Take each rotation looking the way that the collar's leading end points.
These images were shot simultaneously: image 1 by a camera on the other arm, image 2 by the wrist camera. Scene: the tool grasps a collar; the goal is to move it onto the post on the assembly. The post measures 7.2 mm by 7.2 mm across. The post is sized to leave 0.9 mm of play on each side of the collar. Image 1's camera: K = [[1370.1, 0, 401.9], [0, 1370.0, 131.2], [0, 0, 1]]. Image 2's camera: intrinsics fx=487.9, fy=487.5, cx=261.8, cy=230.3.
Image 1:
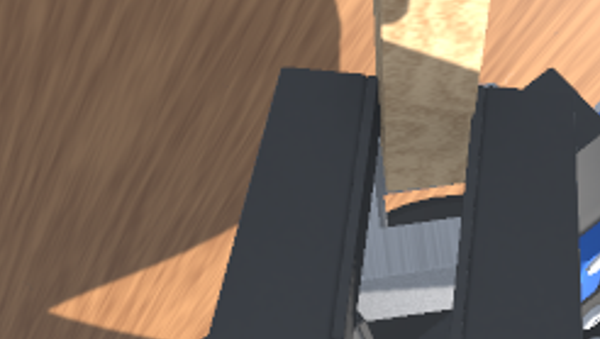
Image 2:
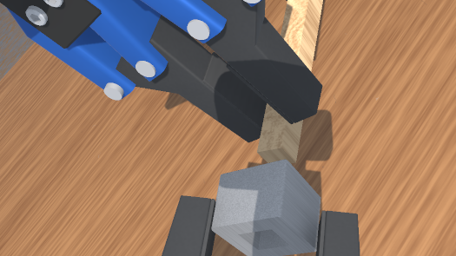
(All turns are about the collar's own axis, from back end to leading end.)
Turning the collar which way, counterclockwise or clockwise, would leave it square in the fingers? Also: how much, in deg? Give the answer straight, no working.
31 degrees clockwise
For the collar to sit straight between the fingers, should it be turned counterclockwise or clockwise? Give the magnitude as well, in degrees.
31 degrees clockwise
